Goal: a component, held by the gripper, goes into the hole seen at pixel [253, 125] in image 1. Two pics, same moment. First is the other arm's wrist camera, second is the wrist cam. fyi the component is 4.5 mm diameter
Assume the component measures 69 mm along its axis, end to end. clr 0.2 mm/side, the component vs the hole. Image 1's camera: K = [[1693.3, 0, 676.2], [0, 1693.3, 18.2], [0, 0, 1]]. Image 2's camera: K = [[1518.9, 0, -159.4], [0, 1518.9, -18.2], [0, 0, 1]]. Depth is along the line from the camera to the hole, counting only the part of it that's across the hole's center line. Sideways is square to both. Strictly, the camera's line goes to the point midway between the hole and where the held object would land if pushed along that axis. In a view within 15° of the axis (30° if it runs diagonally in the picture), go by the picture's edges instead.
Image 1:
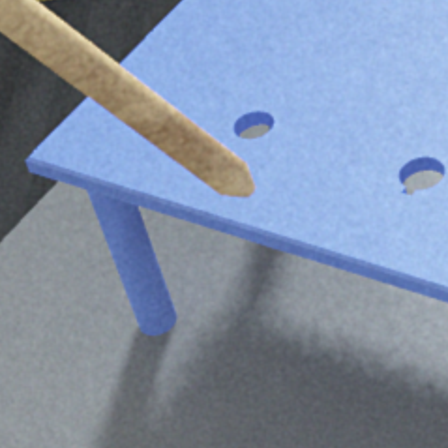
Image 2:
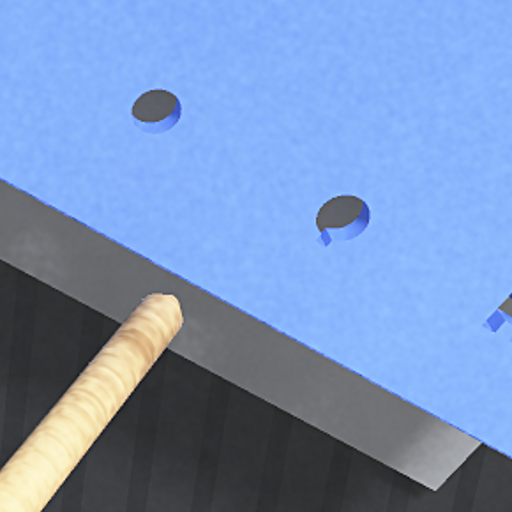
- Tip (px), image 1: (250, 191)
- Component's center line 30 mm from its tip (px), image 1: (36, 29)
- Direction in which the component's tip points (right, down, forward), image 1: [0.57, 0.60, 0.56]
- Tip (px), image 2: (170, 302)
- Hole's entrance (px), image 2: (156, 111)
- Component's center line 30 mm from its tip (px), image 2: (38, 468)
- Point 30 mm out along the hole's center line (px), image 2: (228, 286)
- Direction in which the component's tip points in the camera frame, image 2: [0.54, -0.29, 0.79]
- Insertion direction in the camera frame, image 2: [0.00, -0.39, 0.92]
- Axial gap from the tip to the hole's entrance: 6 mm
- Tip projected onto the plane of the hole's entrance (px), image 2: (158, 266)
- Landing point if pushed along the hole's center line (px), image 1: (261, 231)
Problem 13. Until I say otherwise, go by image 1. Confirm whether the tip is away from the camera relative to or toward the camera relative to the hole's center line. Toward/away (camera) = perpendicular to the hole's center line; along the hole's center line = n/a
Toward
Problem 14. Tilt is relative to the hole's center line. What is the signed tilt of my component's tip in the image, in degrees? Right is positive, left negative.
31.0°
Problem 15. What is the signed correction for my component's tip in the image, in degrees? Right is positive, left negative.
-31.0°
